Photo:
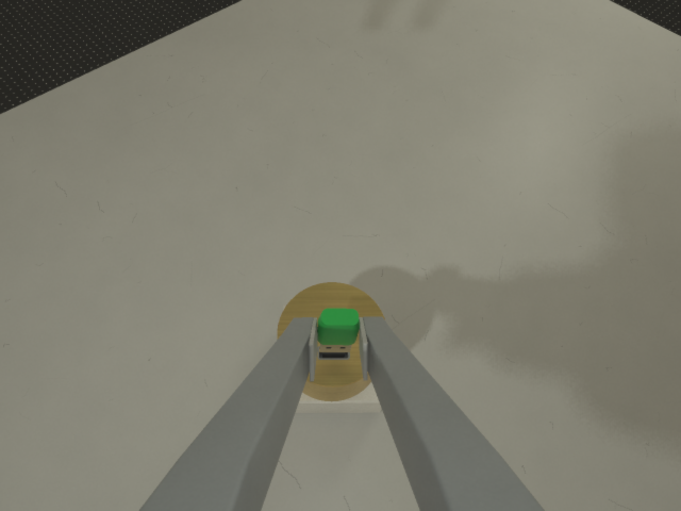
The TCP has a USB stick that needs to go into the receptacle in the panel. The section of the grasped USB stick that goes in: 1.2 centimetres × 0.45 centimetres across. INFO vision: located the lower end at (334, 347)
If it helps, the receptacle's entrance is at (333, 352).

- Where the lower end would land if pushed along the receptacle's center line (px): (334, 358)
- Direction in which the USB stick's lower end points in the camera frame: [-0.07, 0.50, 0.86]
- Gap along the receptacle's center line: 14.8 mm
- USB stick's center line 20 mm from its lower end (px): (337, 328)
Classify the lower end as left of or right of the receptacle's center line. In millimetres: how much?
0.3 mm right
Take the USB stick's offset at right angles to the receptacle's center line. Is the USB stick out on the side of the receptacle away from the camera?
No
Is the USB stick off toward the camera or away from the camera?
toward the camera
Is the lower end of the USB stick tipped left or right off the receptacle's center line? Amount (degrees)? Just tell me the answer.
2° left
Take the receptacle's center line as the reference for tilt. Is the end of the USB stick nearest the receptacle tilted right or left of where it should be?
left
